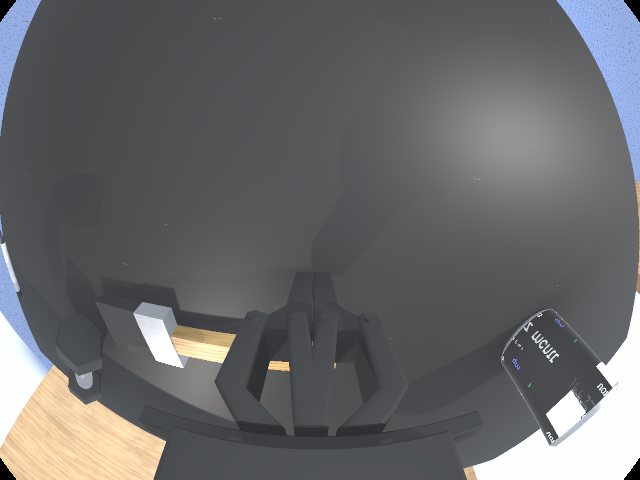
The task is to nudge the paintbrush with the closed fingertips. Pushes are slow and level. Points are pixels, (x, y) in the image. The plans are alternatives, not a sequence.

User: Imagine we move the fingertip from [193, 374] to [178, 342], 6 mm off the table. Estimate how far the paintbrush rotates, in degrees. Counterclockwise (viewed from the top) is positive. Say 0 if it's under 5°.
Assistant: 0

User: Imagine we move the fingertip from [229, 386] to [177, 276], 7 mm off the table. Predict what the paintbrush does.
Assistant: It slides, and turns counterclockwise by about 50° (seen from above).

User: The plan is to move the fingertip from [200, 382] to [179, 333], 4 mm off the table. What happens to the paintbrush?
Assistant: It slides along with almost no turn.

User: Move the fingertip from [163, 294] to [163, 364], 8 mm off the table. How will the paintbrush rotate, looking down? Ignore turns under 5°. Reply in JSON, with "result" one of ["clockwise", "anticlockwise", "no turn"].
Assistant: {"result": "anticlockwise"}

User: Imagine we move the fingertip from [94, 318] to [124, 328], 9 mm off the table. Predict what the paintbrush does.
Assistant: It slides along with almost no turn.
